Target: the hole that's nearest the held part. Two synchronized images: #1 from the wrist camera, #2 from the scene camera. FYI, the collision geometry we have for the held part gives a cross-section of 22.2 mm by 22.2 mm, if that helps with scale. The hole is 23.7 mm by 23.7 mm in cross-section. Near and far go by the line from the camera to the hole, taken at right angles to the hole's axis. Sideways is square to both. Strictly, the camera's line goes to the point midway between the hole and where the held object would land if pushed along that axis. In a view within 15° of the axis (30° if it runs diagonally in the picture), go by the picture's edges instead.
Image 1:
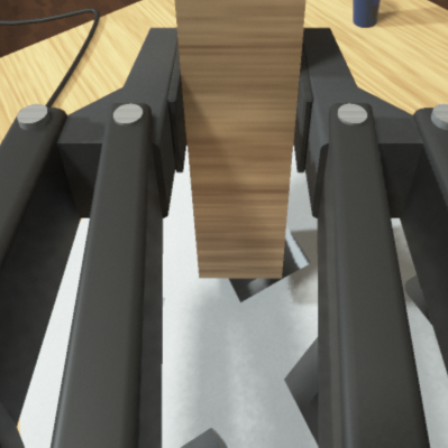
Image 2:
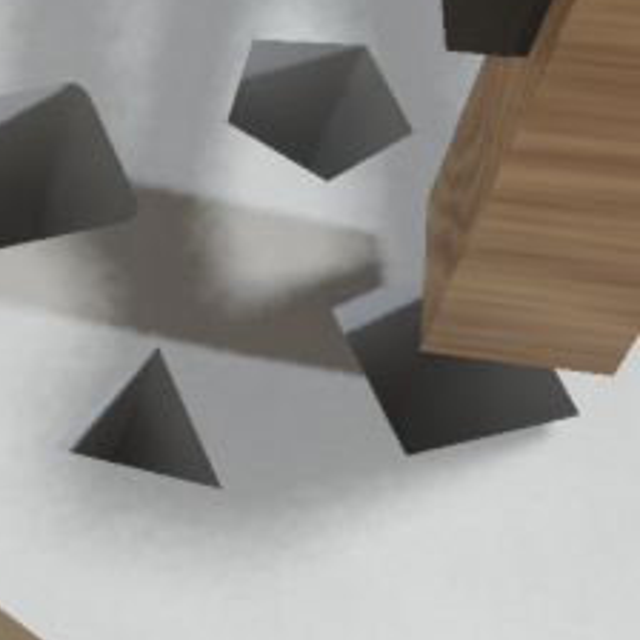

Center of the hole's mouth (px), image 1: (257, 248)
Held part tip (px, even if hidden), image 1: (240, 242)
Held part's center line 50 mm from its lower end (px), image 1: (240, 113)
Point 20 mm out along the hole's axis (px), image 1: (252, 211)
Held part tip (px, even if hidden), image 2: (516, 288)
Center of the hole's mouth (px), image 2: (451, 356)
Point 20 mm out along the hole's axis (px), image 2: (505, 271)
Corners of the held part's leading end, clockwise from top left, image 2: (432, 209), (604, 229), (604, 372), (426, 349)
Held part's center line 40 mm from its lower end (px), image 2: (609, 101)
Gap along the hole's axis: 11.1 mm
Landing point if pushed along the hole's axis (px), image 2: (485, 335)
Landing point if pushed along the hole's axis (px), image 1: (243, 262)
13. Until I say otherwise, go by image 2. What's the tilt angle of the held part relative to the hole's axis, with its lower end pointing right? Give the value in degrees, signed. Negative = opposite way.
4
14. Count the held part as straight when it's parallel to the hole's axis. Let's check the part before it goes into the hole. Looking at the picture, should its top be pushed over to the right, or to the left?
Right
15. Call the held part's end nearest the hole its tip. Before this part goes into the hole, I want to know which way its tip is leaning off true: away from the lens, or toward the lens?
Away from the lens
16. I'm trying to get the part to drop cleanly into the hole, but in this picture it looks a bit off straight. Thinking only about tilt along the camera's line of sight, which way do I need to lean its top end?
Away from the camera
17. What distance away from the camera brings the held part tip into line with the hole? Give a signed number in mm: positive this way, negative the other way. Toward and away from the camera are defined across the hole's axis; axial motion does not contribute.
-5.5
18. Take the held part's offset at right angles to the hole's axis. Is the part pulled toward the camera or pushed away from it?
pushed
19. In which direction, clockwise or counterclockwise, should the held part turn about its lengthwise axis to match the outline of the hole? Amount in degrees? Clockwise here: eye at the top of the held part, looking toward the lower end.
Counterclockwise, 27°
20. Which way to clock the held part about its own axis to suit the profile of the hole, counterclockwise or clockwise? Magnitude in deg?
Counterclockwise, 27°
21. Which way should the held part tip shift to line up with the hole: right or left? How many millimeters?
Left, 2.1 mm
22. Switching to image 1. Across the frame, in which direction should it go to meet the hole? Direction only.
right
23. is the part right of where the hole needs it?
no
